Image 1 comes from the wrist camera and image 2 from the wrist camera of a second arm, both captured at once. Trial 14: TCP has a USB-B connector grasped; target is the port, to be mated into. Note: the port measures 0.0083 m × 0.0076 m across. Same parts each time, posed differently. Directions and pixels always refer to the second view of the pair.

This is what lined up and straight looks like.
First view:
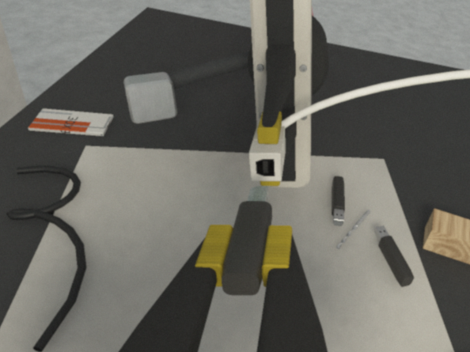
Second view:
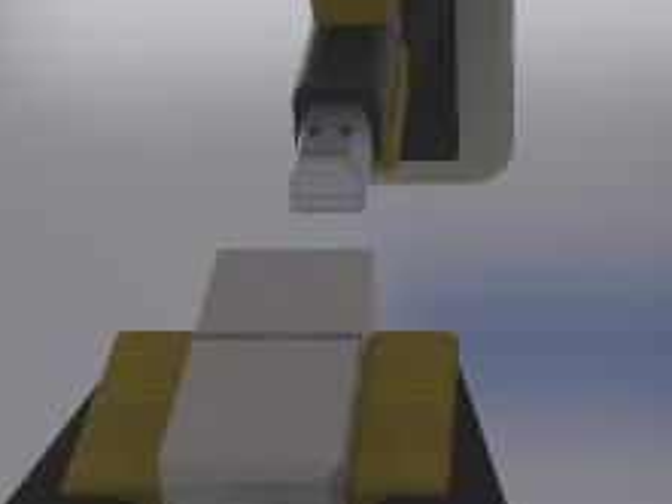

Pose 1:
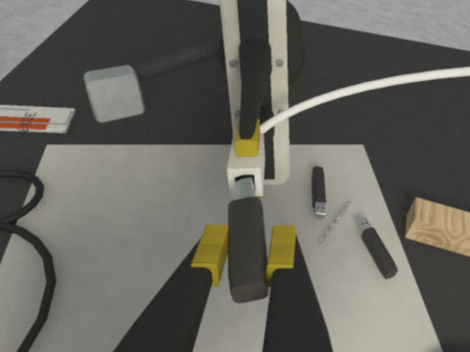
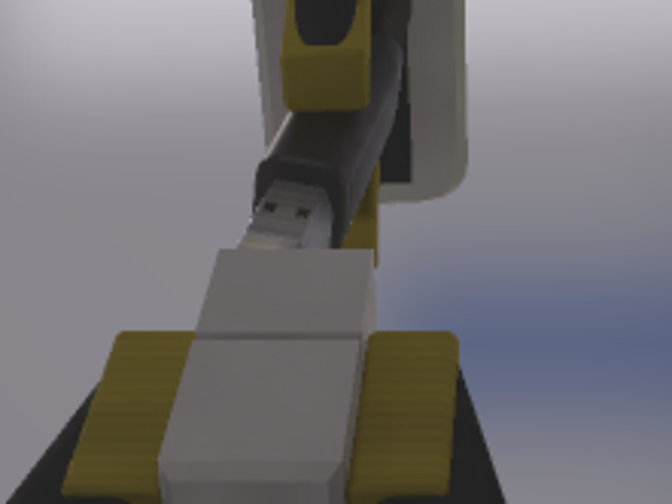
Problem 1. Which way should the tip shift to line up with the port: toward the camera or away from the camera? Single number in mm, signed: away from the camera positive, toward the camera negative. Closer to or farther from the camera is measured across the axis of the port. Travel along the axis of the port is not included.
-2

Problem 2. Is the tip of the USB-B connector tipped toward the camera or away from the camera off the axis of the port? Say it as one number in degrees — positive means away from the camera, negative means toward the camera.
-4
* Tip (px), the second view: (269, 267)
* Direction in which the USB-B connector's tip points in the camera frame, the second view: [-0.10, 0.34, -0.93]

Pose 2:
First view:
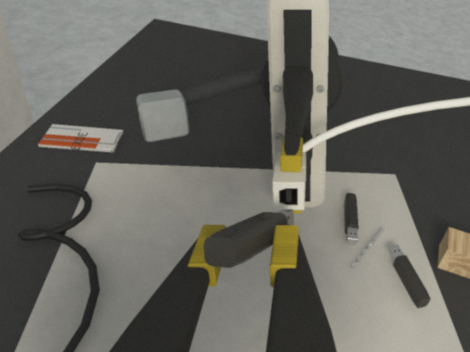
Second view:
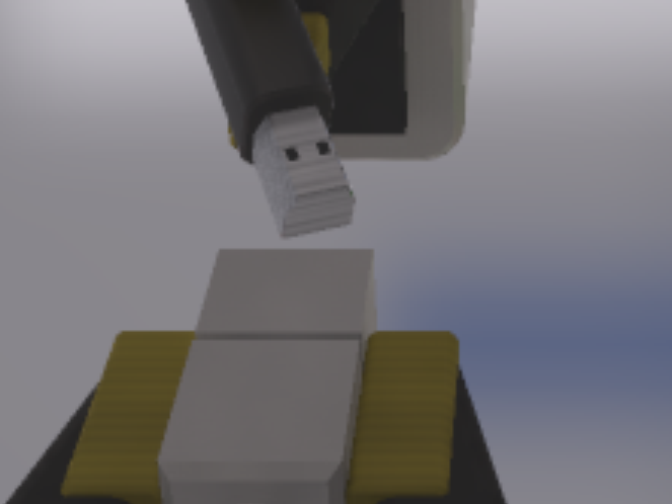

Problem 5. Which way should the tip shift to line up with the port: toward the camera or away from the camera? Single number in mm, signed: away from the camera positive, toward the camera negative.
0

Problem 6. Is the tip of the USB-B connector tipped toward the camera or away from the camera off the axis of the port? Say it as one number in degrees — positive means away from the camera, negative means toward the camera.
17
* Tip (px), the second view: (320, 212)
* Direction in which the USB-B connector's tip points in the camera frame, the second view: [0.38, 0.69, -0.62]
